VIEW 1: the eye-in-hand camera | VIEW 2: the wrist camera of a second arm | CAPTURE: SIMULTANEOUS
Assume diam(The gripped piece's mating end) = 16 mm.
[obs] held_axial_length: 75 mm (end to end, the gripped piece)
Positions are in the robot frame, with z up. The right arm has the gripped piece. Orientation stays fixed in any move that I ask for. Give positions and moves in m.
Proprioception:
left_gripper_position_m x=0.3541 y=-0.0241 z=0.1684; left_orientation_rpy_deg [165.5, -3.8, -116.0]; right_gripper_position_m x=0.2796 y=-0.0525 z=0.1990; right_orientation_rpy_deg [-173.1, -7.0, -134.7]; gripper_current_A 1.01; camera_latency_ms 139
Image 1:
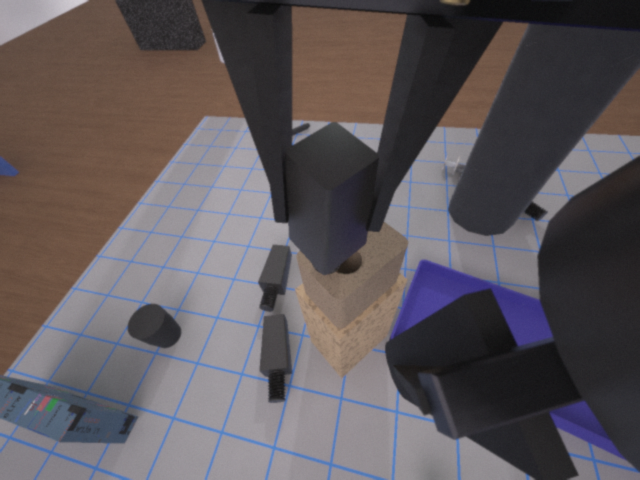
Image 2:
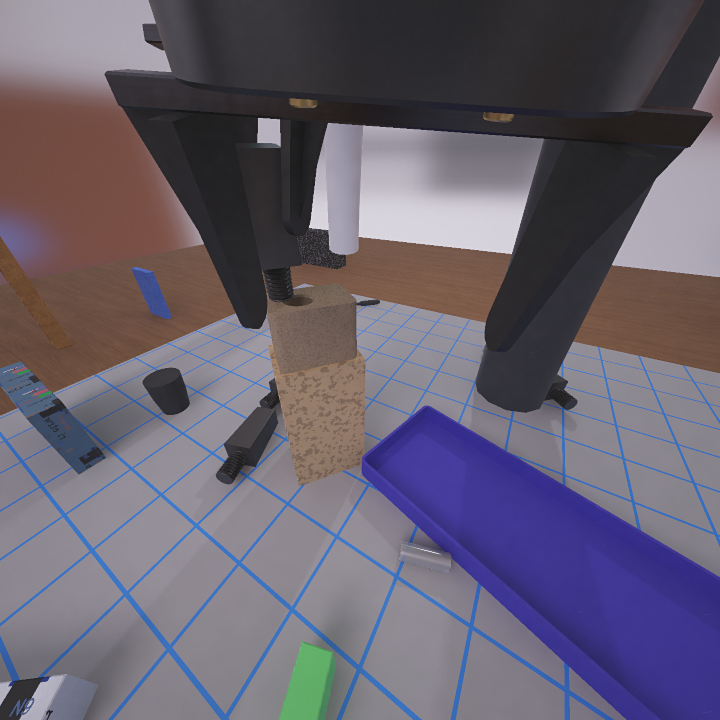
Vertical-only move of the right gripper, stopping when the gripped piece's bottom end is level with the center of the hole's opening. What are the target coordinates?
x=0.2796 y=-0.0525 z=0.1969
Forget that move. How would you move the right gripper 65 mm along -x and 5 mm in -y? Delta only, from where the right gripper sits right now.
x=-0.0650 y=-0.0050 z=0.0000
